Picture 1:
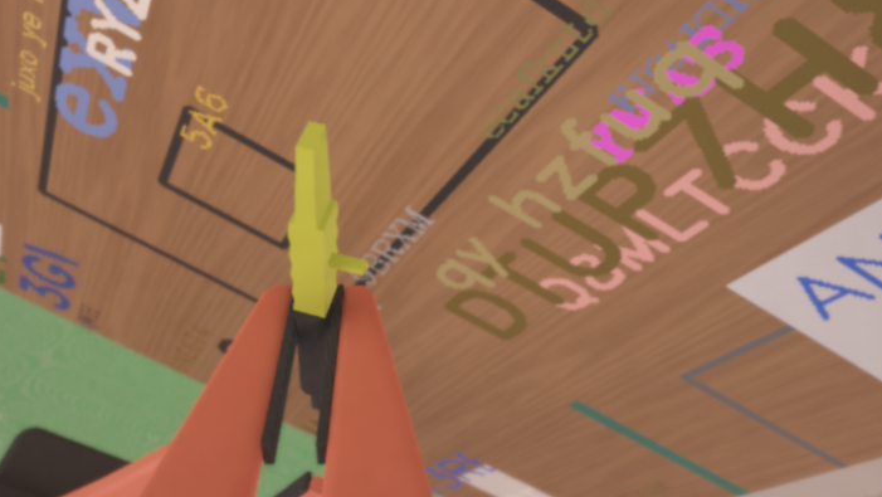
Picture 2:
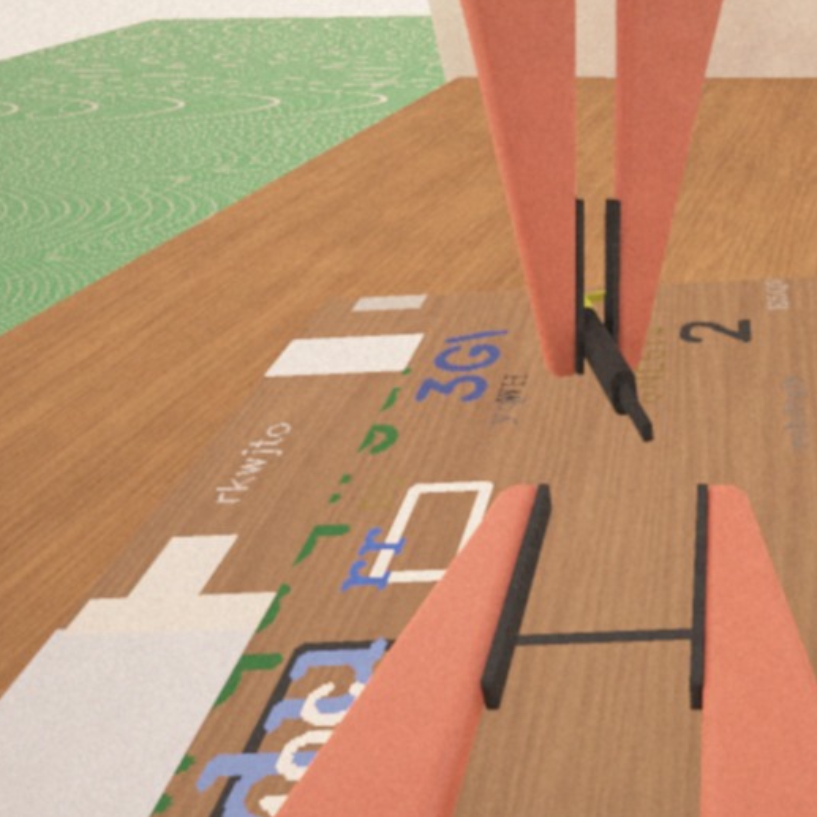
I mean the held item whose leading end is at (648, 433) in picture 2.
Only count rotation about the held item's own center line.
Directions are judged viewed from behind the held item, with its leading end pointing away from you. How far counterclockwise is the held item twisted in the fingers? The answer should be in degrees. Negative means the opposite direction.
-14
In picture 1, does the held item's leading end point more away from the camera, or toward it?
Away
